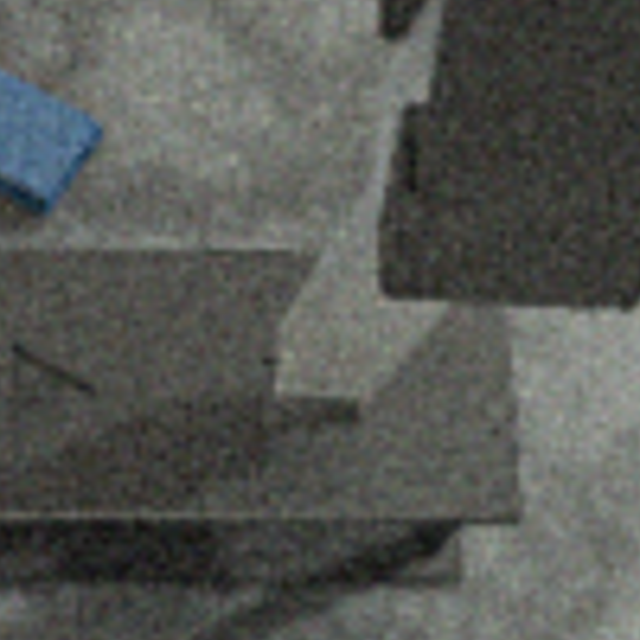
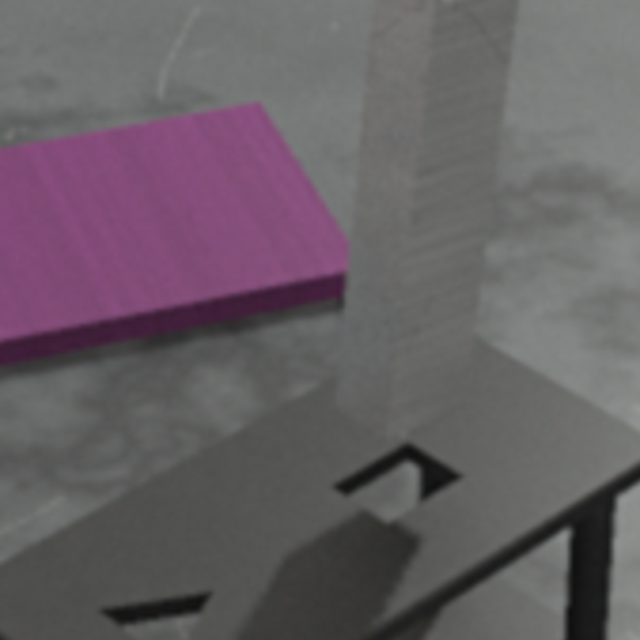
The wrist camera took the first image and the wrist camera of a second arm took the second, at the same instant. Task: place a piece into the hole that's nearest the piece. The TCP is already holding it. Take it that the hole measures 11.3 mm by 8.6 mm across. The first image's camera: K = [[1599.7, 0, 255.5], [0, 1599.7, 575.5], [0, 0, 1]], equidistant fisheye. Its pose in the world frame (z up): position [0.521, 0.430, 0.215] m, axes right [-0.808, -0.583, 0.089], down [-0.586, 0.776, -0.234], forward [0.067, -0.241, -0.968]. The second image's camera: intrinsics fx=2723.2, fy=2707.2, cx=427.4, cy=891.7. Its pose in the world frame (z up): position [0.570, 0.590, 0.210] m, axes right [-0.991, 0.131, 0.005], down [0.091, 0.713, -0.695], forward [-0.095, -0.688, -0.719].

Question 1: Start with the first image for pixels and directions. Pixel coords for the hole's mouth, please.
(311, 391)
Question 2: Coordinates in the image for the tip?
(321, 365)
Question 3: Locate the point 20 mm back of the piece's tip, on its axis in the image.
(368, 302)
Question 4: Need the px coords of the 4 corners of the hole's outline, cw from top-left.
(263, 357), (356, 359), (359, 425), (265, 424)
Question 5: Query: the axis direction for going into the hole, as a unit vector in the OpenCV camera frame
[-0.09, 0.23, 0.97]
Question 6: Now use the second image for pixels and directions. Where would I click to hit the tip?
(399, 411)
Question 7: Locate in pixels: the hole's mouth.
(397, 481)
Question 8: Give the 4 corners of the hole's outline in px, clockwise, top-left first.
(330, 486), (408, 441), (465, 476), (387, 523)
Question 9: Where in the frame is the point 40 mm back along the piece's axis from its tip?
(441, 45)
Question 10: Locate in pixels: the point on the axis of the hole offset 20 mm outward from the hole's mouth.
(397, 321)
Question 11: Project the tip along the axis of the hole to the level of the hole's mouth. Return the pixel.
(399, 481)
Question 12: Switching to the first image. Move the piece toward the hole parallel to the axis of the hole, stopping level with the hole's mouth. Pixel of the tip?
(312, 391)
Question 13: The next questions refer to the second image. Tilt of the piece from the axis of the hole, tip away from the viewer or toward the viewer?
Toward
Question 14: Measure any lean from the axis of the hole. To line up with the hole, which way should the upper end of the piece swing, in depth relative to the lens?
Toward the lens
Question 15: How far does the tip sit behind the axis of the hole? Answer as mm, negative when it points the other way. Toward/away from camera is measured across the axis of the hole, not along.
0.0
